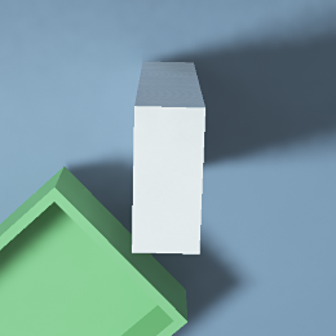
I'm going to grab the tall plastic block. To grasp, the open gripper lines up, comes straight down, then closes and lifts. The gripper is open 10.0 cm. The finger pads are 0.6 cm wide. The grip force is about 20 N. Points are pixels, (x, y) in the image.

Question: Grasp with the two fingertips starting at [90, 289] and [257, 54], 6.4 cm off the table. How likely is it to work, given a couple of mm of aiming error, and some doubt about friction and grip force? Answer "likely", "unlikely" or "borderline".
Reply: borderline
